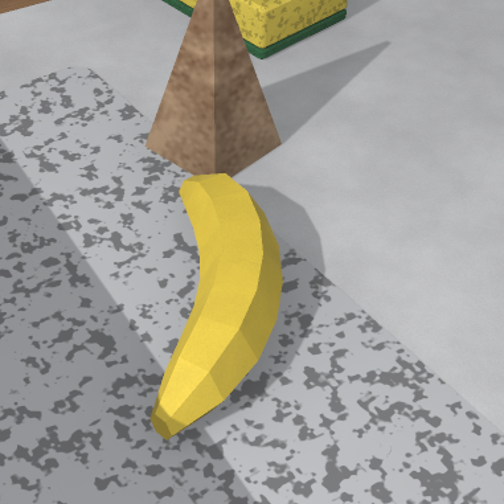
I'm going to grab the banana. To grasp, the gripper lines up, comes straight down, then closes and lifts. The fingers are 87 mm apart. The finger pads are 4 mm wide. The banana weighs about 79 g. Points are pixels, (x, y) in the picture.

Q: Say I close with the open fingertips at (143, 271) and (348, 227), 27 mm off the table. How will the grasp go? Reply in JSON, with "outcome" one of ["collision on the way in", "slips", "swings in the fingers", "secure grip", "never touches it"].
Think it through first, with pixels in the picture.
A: Way in: clear.
The fingers overlap it by 2 mm from their tips.
They meet a corner or a slope.
That's too steep for friction to hold.
Answer: {"outcome": "slips"}
